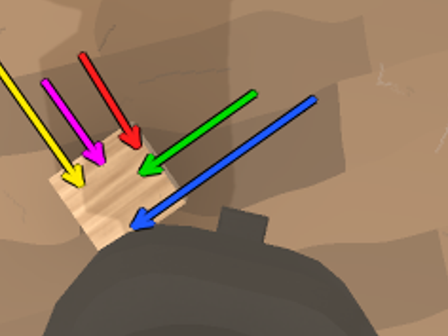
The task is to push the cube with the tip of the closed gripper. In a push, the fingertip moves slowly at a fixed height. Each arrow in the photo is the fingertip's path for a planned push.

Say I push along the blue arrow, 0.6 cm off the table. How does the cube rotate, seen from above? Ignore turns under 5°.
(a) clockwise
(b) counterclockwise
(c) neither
a
